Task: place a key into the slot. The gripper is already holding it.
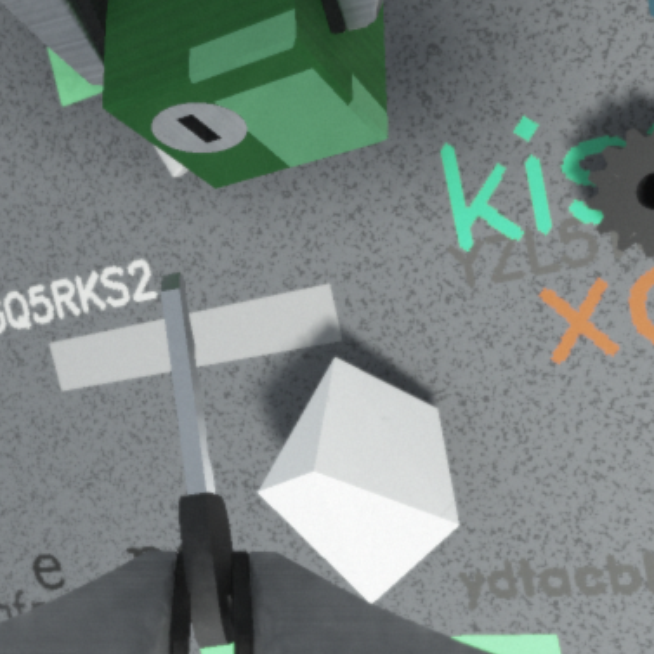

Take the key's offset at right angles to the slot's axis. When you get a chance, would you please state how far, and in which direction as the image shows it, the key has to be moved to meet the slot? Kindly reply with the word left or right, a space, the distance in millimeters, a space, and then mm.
right 3.2 mm

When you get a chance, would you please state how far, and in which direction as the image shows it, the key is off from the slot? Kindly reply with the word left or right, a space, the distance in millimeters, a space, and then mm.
left 3.2 mm

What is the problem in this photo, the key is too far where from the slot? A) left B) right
A

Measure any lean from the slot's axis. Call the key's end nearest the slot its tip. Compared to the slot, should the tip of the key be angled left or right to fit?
Right.

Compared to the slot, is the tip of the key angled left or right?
Left.

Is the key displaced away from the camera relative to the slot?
Yes

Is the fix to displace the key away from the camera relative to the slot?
No

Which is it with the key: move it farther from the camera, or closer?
Move it closer to the camera, 1.4 mm.

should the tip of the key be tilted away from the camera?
yes

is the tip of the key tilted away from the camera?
no
